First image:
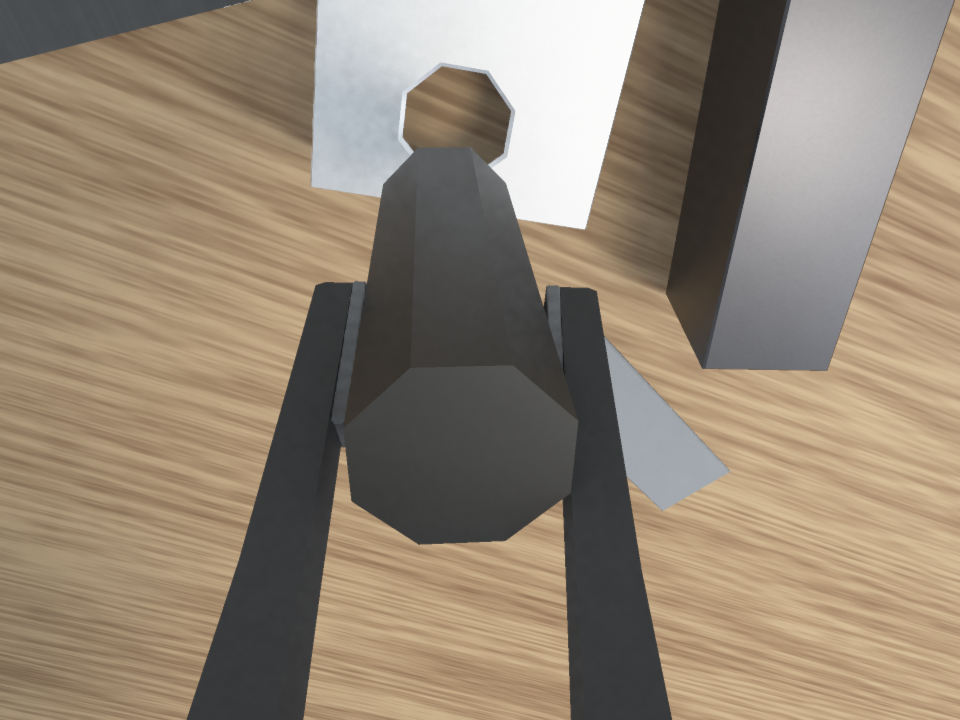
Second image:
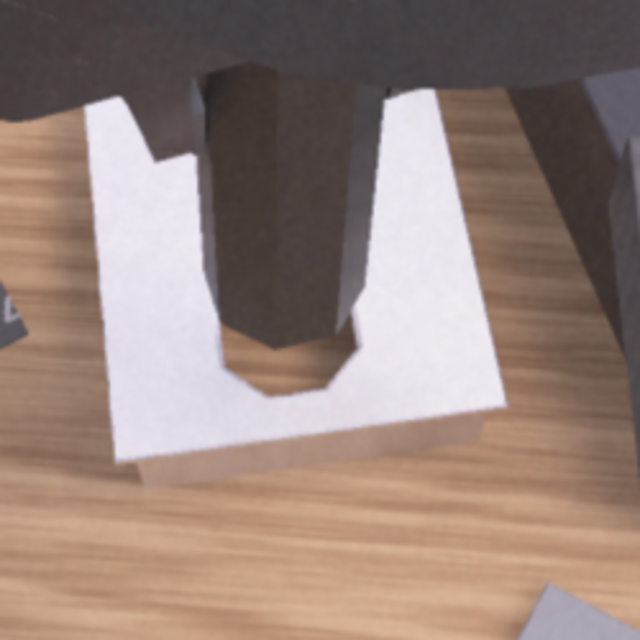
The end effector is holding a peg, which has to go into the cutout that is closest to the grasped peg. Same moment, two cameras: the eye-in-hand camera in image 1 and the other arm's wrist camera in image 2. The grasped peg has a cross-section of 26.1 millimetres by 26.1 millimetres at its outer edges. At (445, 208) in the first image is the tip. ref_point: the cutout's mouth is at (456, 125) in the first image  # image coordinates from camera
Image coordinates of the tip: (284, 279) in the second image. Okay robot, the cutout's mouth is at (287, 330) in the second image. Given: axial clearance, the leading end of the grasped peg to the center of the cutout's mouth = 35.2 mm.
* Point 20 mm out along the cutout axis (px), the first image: (453, 148)
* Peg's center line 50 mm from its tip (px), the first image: (452, 319)
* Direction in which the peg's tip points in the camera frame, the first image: [-0.07, -0.52, 0.85]
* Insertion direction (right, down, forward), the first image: [-0.01, -0.54, 0.84]
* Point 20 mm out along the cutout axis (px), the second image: (282, 279)
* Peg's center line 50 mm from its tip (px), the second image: (287, 97)
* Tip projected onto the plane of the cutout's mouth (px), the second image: (292, 370)
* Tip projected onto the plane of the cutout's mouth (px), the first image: (450, 158)
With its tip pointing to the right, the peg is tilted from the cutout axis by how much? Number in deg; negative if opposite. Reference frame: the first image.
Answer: -3
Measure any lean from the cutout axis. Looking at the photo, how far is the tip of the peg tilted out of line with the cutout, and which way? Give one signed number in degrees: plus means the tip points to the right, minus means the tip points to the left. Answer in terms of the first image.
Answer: -3°
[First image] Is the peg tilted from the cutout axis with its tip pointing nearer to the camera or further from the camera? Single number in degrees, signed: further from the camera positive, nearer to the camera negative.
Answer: 1
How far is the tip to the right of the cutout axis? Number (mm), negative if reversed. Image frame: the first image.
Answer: -1
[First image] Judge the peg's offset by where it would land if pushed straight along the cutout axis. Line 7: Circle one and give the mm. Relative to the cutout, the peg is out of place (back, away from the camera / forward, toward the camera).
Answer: Back, away from the camera, 9 mm
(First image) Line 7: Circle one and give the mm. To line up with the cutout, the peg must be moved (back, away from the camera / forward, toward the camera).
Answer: Forward, toward the camera, 9 mm
